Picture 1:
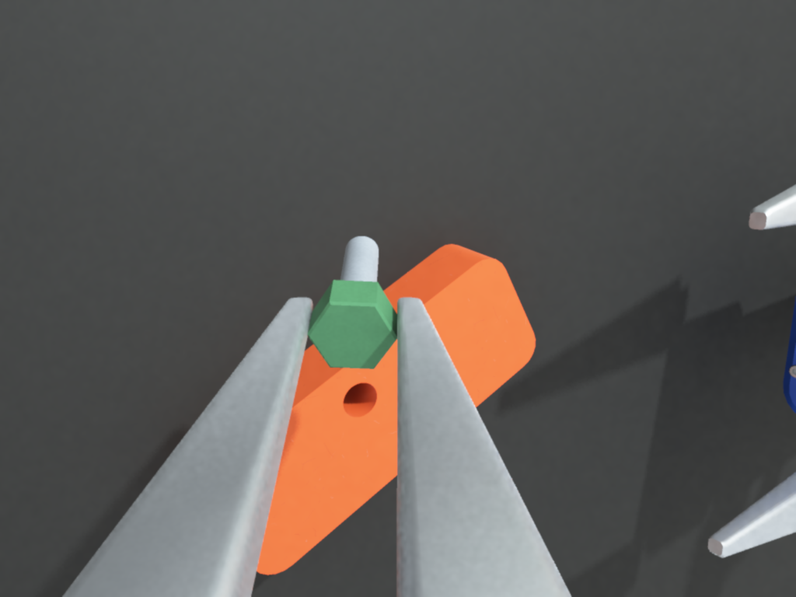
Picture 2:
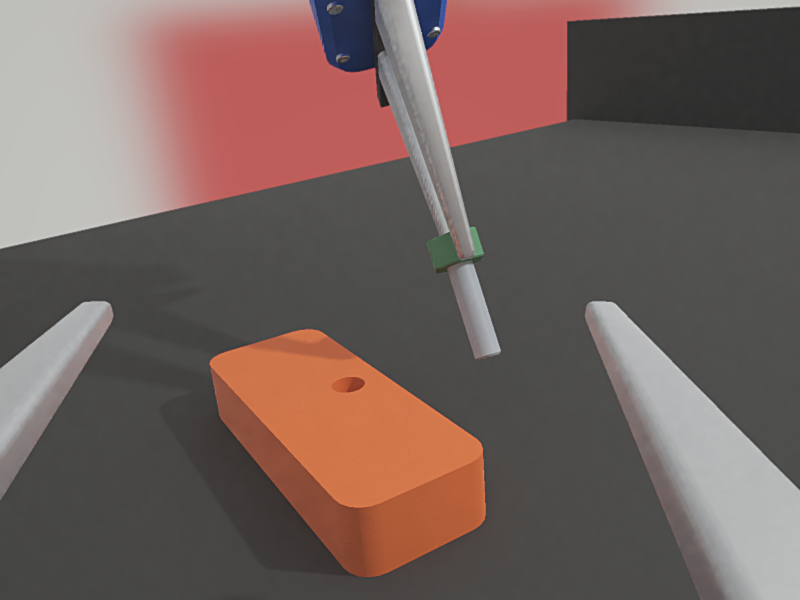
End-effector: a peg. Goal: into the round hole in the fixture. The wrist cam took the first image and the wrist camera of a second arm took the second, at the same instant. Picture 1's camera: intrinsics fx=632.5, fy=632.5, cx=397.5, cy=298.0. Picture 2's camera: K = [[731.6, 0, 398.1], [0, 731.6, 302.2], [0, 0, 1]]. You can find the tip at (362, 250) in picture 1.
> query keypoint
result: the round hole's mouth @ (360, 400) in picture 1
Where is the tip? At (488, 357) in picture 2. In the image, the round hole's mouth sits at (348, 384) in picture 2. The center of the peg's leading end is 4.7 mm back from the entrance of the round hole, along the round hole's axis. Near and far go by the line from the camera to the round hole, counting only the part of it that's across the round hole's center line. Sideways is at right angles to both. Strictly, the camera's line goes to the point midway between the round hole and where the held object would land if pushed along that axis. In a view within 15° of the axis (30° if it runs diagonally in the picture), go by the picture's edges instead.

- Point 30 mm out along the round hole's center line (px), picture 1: (412, 450)
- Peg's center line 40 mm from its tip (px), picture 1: (352, 336)
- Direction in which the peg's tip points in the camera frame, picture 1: [0.00, -0.50, 0.87]
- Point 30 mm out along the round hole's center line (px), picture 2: (337, 296)
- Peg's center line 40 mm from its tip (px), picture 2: (451, 237)
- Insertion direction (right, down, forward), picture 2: [0.08, 0.93, 0.36]
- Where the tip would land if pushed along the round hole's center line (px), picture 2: (489, 370)
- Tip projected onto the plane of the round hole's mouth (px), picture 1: (354, 246)

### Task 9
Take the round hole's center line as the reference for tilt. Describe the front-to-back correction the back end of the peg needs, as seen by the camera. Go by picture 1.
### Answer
Leaning away from the camera

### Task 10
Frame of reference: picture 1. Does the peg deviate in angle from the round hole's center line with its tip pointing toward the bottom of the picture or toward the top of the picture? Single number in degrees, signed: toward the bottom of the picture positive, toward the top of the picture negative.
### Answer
-27

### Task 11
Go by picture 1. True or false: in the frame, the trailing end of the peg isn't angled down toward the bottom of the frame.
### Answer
False

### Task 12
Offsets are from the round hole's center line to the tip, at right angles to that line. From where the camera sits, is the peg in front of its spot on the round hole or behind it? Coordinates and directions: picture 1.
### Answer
in front

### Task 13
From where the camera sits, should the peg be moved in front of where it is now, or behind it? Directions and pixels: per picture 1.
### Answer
behind

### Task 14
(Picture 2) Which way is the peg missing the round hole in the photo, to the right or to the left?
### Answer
It's missing it to the right.

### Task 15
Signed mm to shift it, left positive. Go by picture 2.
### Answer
44.8 mm

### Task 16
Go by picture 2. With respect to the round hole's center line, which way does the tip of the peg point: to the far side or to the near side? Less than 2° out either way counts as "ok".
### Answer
Near side

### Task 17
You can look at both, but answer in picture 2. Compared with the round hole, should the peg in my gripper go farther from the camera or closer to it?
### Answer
It should go closer to the camera.
